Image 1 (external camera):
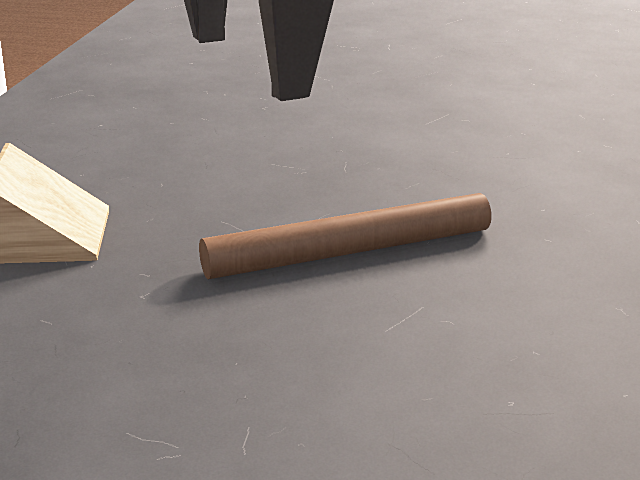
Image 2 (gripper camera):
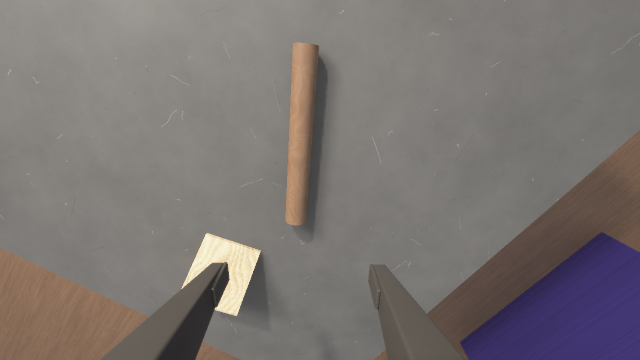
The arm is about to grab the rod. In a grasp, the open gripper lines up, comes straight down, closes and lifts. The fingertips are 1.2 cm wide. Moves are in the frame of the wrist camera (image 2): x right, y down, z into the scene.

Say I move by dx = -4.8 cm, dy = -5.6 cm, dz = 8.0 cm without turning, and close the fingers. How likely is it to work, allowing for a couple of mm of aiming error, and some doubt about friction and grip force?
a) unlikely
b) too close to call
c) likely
a

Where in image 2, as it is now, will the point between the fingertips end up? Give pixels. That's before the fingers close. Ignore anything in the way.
[251, 176]

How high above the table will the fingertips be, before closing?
0.6 cm

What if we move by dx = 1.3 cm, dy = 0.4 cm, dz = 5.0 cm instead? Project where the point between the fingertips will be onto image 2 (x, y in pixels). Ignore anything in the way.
[321, 253]

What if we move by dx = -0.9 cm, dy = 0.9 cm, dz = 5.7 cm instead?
[293, 257]
